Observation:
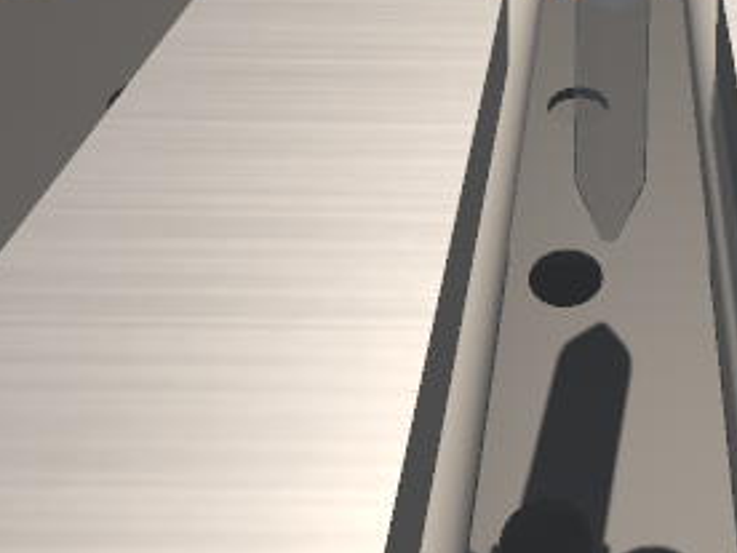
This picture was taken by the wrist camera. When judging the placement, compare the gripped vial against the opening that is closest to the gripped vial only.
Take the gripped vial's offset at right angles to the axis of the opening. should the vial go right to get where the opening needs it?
no
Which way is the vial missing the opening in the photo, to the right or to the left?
It's missing it to the right.
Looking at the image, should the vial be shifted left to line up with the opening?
Yes
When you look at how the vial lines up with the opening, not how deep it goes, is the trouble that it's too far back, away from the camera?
No
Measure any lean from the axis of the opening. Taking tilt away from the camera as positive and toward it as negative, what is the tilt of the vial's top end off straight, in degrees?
+5°
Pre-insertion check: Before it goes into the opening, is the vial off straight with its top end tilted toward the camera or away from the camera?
Its top end is tilted 5° away from the camera.
